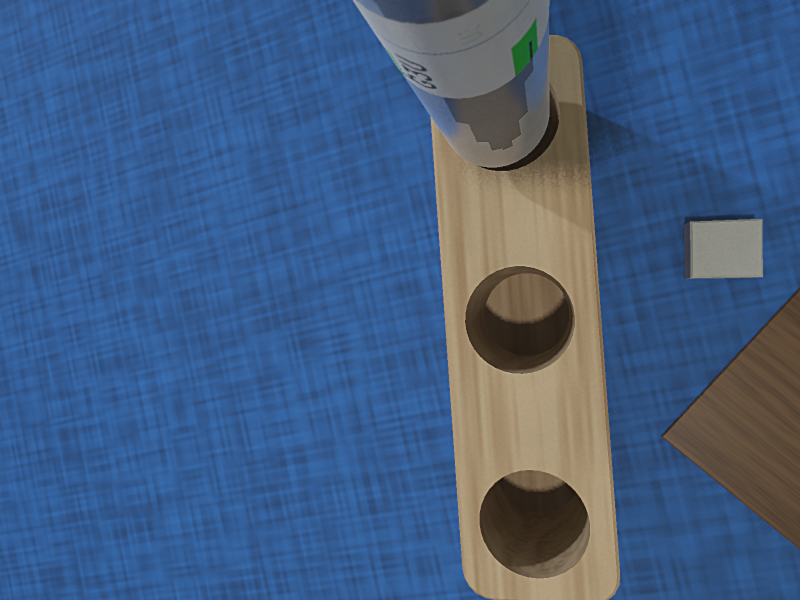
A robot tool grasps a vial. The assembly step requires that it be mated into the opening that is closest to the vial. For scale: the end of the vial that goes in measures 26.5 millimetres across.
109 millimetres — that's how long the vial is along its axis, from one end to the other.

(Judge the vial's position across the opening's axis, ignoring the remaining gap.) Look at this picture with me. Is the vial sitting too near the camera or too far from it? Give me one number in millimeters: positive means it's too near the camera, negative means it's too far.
+1.1 mm

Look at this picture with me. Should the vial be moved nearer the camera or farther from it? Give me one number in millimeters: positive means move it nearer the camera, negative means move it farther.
-1.1 mm

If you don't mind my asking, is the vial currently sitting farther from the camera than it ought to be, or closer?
closer

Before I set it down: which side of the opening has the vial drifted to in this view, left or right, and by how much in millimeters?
Left, 2.0 millimeters

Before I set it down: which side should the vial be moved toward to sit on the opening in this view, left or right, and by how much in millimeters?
Right, 2.0 millimeters

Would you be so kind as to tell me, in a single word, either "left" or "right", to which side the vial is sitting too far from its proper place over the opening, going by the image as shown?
left
